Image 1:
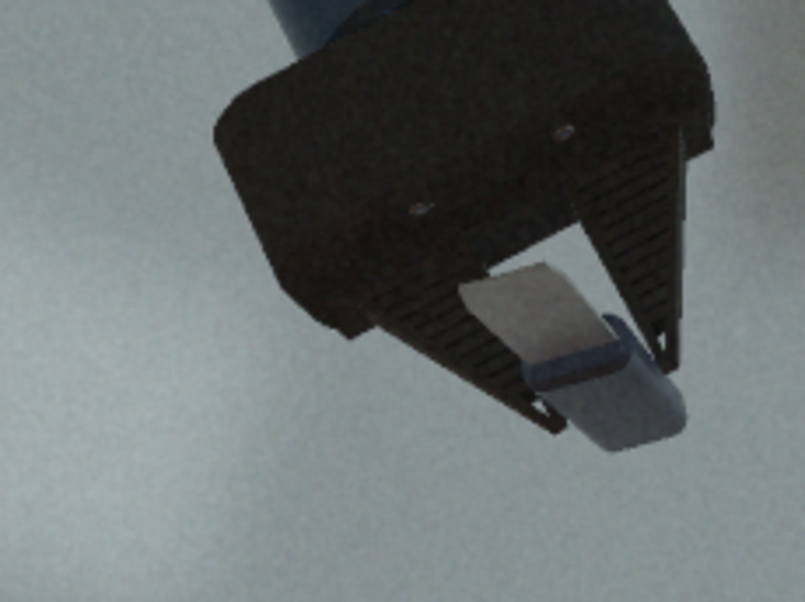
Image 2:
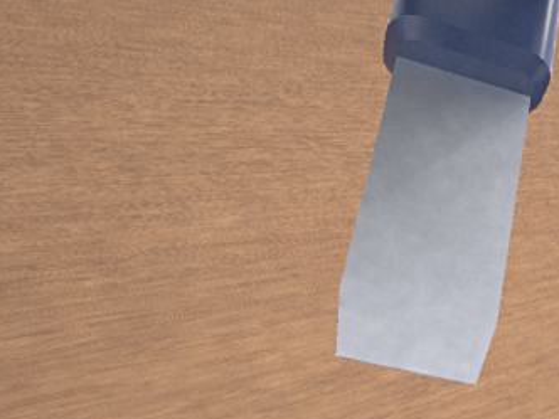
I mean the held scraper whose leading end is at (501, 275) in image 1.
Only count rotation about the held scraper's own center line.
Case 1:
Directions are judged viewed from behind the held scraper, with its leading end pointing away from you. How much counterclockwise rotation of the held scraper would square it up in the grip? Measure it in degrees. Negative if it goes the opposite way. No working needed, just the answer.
-16
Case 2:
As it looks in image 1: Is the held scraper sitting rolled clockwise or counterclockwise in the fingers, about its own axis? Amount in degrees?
Clockwise, 16°
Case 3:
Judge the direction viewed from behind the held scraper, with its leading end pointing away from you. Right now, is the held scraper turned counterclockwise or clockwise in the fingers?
Counterclockwise
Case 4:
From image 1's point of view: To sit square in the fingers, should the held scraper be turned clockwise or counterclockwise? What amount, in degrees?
Counterclockwise, 16°
